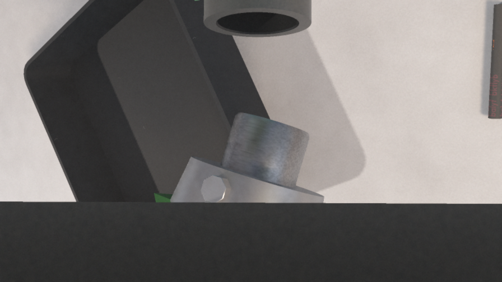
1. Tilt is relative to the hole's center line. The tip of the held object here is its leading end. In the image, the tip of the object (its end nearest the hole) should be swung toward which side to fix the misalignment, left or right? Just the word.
left

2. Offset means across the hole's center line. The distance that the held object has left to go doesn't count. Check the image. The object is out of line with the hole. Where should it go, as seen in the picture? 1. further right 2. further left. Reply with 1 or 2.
2
